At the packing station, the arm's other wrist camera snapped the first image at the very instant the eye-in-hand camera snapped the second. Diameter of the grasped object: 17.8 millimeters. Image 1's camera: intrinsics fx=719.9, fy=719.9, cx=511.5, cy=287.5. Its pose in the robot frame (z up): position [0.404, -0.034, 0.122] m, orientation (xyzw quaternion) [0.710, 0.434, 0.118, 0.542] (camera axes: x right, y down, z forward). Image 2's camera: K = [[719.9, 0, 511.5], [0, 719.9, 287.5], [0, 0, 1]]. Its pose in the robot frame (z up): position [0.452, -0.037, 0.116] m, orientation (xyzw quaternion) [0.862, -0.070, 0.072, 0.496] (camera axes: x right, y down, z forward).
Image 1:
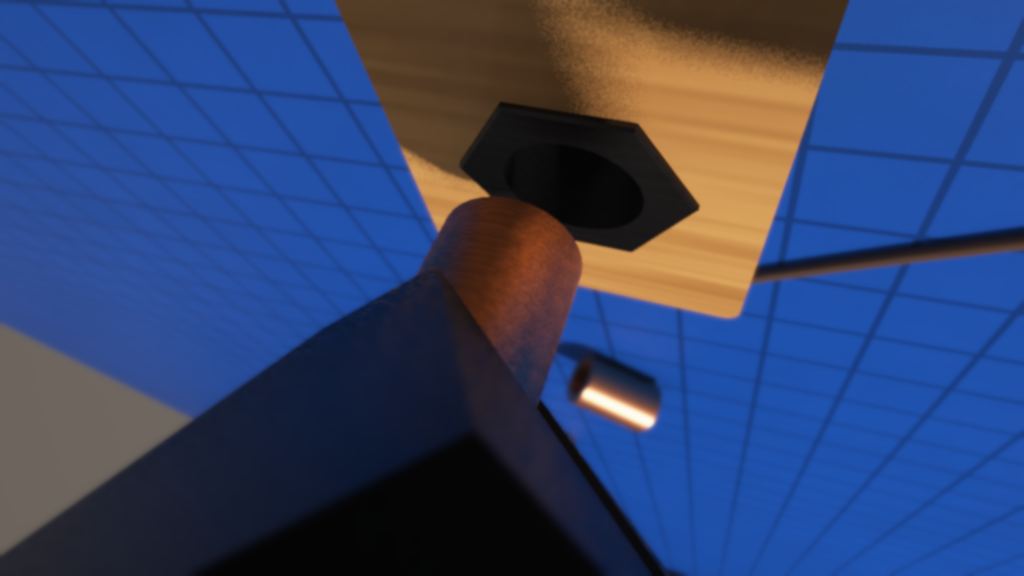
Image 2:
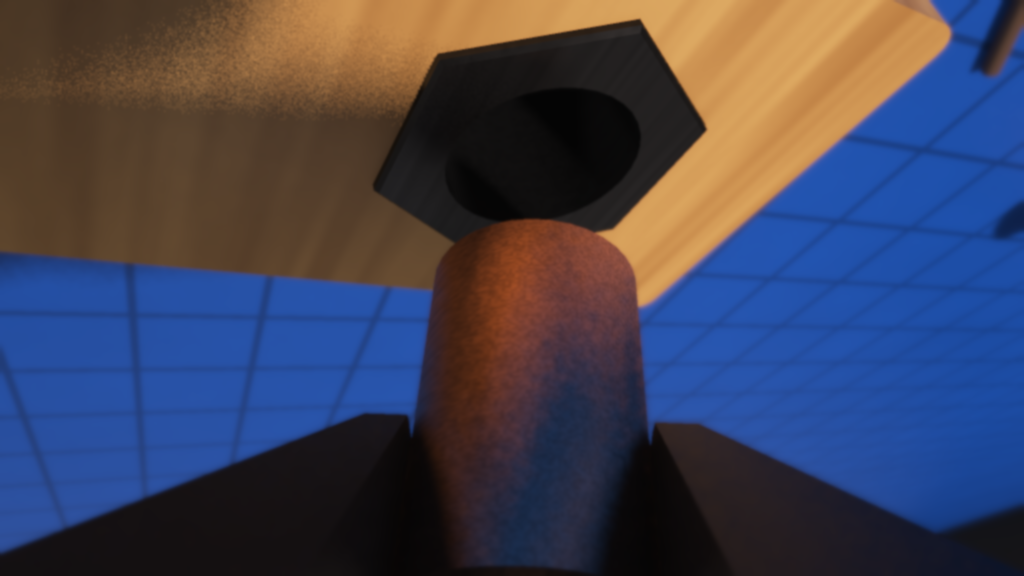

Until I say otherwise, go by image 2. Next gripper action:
Swing the grasped object's rear end 12° right and 12° farther from the camera, pivoting on its tip. Shift the grasped object 3.7 mm right and 2.8 mm closer to the camera. Then slide it straight in.
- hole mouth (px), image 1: (572, 189)
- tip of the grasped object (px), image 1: (511, 253)
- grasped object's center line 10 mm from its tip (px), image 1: (484, 314)
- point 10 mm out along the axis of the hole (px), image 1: (550, 256)
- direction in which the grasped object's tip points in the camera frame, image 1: [0.30, -0.72, 0.63]
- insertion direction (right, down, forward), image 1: [0.30, -0.87, 0.39]
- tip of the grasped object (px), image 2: (534, 290)
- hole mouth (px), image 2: (543, 163)
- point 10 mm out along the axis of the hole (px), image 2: (568, 251)
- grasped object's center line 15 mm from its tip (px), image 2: (529, 445)
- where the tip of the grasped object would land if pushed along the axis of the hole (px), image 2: (510, 191)
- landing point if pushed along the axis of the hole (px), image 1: (537, 177)
